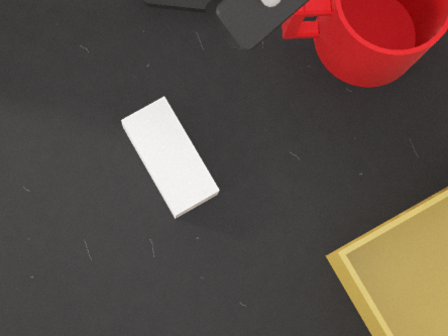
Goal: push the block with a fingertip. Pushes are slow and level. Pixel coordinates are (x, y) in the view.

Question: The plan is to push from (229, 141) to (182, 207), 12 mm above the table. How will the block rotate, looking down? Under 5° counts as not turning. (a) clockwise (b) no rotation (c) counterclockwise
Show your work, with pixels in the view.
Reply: In the view, it goes mostly down.
The center of mass is at (169, 157).
The push's line passes right of the center of mass.
Pushing down, right of the center of mass, turns it clockwise.
Answer: a
